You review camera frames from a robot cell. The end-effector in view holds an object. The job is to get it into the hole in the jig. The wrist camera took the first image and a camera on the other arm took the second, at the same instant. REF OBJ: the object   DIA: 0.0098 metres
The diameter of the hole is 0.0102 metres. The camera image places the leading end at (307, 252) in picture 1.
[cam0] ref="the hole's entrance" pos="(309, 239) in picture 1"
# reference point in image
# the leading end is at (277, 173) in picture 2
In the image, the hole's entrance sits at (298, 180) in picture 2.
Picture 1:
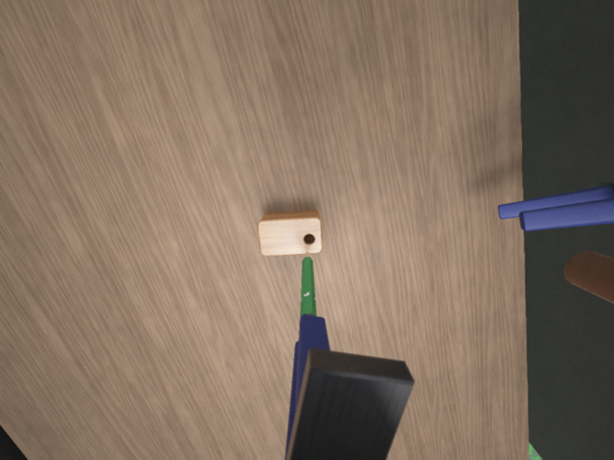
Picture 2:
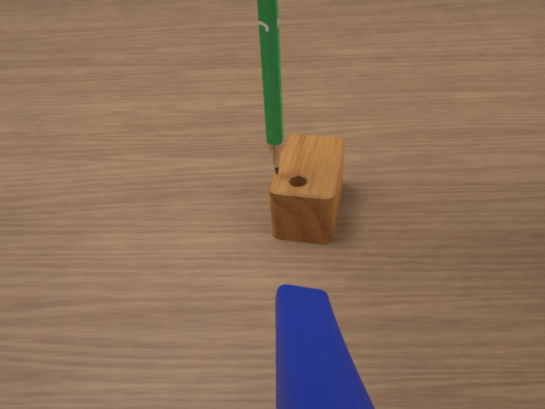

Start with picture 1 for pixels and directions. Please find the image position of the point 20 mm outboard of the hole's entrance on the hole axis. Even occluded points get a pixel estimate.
(309, 246)
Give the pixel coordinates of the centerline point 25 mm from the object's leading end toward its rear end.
(307, 262)
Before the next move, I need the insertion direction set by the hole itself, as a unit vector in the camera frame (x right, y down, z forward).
[0.00, -0.27, 0.96]
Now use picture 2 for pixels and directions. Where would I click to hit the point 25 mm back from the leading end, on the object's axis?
(275, 137)
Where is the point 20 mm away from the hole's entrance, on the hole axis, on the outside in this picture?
(297, 151)
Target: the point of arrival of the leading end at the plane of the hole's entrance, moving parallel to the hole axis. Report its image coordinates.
(277, 175)
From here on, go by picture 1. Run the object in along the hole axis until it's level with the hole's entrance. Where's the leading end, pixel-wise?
(307, 251)
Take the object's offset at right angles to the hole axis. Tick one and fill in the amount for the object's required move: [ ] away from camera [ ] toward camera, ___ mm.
Toward camera, 13.0 mm
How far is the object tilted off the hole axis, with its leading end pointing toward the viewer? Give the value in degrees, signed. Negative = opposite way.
0.0
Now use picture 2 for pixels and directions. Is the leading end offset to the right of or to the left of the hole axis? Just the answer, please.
left
